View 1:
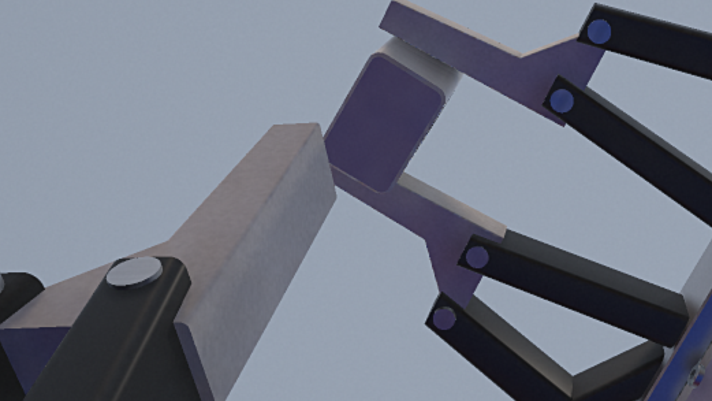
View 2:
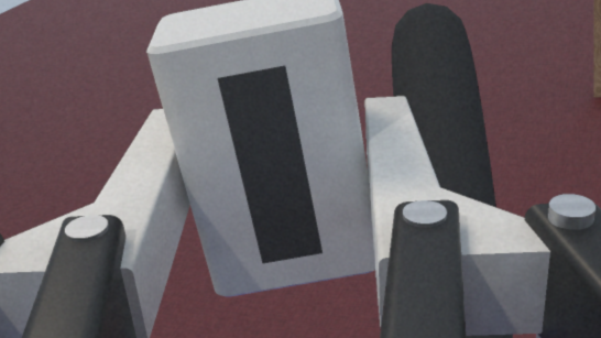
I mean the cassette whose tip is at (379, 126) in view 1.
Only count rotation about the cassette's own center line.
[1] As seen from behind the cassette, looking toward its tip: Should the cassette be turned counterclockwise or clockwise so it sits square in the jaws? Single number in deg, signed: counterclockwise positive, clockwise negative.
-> -4

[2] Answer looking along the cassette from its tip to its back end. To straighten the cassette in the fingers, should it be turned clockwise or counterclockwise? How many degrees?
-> 4° counterclockwise
